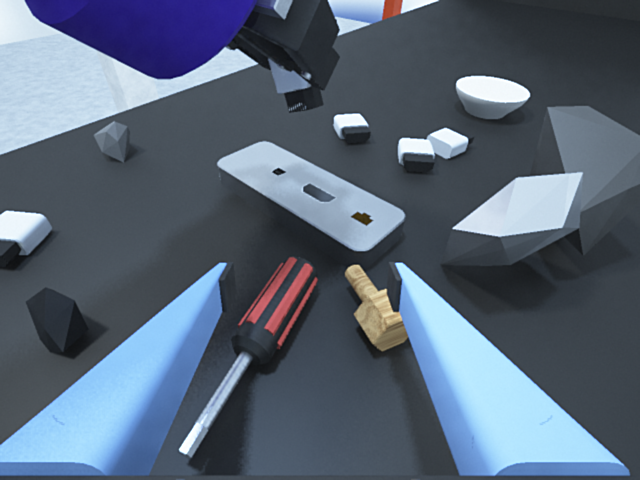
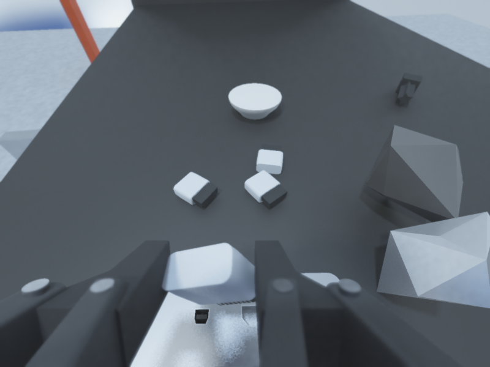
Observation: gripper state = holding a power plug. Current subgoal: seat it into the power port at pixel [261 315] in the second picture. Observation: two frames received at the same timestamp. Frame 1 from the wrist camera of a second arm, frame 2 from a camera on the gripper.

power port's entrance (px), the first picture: [317, 193]
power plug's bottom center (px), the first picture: [304, 109]
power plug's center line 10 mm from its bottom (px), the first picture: [299, 90]
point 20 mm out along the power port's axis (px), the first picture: [318, 165]
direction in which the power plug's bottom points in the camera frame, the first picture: [0.25, 0.86, 0.45]
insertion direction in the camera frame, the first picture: [-0.03, 0.72, 0.69]
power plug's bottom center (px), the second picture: [237, 291]
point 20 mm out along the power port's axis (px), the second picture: [263, 308]
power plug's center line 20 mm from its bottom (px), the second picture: [215, 278]
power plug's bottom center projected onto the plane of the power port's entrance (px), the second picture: [239, 313]
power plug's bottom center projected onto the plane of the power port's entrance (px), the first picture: [303, 184]
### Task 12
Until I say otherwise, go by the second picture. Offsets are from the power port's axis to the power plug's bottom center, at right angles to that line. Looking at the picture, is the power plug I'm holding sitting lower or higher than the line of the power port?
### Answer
higher
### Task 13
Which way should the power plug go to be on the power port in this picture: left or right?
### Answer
right
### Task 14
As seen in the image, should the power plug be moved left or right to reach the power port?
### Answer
Right
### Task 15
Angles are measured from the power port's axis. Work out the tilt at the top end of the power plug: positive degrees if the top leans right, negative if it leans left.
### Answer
-22.7°
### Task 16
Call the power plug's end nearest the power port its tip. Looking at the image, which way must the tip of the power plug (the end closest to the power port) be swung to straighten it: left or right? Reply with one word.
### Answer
left
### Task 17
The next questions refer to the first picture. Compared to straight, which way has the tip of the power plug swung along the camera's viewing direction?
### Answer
Toward the camera
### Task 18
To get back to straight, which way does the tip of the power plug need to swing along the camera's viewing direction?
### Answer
Away from the camera
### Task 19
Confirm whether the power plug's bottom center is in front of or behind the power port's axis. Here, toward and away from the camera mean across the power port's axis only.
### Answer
behind
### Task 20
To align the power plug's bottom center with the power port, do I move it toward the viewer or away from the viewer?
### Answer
toward
